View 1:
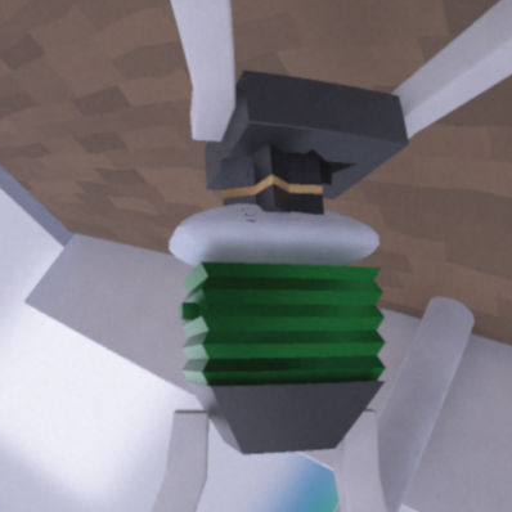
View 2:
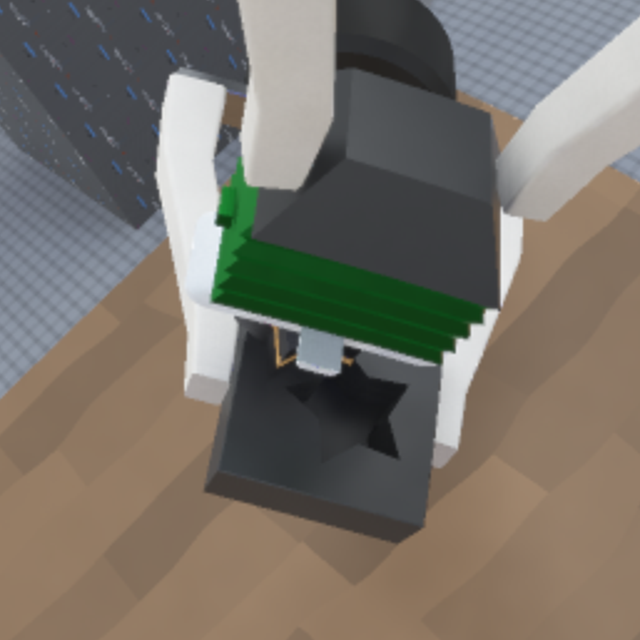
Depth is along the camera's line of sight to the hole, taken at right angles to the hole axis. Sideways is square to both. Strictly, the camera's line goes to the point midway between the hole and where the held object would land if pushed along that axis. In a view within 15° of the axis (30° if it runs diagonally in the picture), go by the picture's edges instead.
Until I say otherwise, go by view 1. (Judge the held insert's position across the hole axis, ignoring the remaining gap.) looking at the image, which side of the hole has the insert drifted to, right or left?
left
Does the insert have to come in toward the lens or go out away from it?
out
